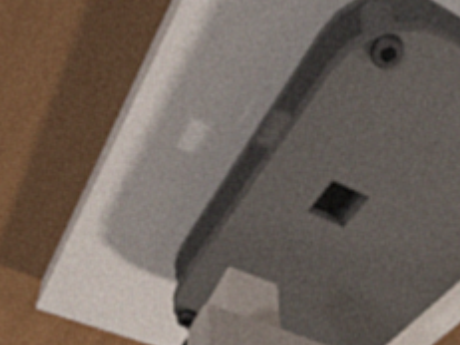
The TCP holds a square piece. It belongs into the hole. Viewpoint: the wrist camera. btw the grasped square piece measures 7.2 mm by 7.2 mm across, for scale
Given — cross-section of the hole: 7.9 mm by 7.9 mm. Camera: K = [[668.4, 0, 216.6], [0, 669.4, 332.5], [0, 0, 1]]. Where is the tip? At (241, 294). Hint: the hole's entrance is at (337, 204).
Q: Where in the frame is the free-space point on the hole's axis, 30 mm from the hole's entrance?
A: (361, 333)
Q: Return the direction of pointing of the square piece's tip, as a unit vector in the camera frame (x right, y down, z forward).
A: [0.02, -0.69, 0.73]
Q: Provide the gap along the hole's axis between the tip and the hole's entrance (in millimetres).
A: 31.5 mm
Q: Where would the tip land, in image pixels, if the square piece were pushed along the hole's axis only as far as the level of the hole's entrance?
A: (236, 157)
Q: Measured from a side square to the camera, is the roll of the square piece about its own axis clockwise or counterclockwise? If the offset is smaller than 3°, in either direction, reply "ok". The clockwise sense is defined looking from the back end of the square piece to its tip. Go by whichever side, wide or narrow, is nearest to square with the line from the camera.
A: Clockwise
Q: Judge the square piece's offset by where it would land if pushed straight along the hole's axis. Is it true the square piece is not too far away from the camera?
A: Yes
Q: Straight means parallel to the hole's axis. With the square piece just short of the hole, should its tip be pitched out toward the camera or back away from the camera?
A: Out toward the camera
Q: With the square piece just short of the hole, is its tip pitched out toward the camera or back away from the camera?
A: Back away from the camera
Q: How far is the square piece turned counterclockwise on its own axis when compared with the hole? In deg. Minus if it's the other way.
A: 4
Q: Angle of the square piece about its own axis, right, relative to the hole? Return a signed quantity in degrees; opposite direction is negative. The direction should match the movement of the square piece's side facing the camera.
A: -4
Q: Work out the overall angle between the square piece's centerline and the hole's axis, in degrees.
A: 7°
